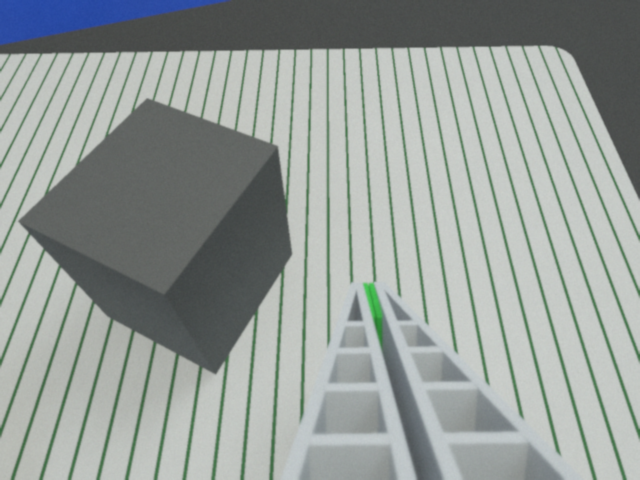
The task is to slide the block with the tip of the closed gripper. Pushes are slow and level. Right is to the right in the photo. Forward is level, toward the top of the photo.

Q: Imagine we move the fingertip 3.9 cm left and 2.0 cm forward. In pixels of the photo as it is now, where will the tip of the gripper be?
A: (221, 243)

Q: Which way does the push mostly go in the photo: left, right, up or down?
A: left

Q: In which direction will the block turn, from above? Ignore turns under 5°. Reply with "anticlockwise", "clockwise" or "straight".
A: straight

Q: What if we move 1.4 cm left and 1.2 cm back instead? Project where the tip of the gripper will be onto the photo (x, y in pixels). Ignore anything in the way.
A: (310, 355)

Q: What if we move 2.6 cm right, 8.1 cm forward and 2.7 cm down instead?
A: (419, 150)

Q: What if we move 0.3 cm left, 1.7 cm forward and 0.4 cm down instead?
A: (353, 259)

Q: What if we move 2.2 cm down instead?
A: (363, 342)

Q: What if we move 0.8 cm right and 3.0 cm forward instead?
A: (391, 214)

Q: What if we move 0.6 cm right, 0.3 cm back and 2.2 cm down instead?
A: (384, 353)

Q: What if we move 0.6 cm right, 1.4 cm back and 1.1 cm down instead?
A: (391, 376)
